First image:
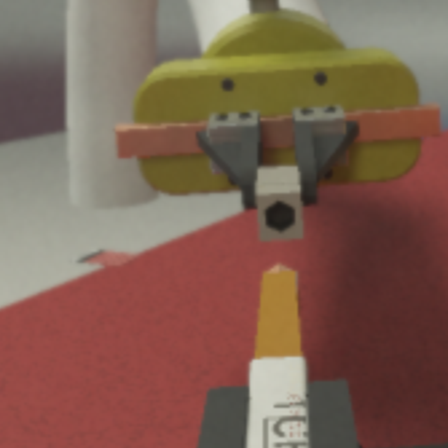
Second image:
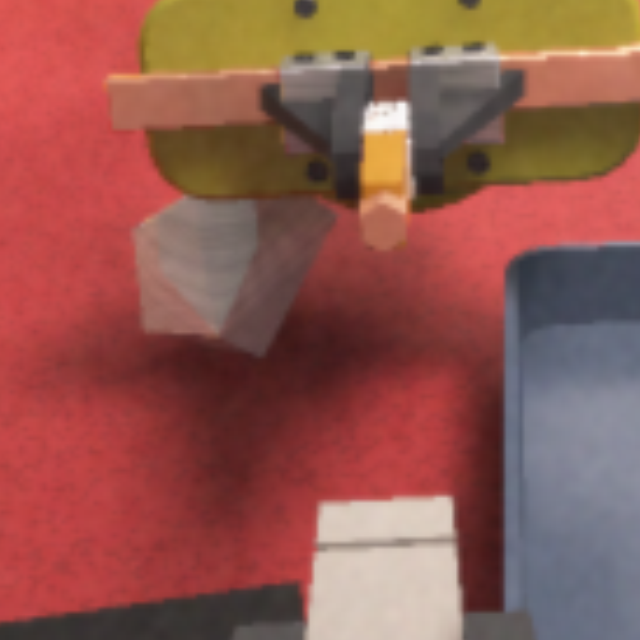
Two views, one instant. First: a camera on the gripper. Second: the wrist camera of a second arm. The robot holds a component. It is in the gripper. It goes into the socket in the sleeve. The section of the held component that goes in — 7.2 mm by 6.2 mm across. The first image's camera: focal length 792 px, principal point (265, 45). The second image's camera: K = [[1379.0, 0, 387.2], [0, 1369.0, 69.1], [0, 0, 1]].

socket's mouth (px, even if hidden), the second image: (390, 565)
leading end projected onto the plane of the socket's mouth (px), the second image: (377, 442)
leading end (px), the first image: (280, 281)
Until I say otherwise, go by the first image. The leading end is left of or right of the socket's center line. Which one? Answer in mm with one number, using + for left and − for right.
0.2
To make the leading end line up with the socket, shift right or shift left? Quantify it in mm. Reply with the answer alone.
0.2 mm right
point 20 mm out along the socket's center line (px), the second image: (390, 462)
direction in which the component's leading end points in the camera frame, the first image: [0.02, -0.16, 0.99]
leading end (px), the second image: (383, 227)
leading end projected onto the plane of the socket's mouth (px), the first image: (278, 172)
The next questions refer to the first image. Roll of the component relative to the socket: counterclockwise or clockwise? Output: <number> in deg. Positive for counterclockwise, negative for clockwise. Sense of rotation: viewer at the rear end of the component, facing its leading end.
0
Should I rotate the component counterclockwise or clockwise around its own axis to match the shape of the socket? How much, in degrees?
0°
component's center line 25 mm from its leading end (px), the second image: (386, 180)
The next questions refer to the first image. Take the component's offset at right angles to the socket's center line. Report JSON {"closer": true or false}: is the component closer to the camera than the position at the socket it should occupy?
{"closer": true}
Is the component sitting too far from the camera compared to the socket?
No
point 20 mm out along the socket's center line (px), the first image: (280, 247)
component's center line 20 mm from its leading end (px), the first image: (280, 341)
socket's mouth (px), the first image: (279, 216)
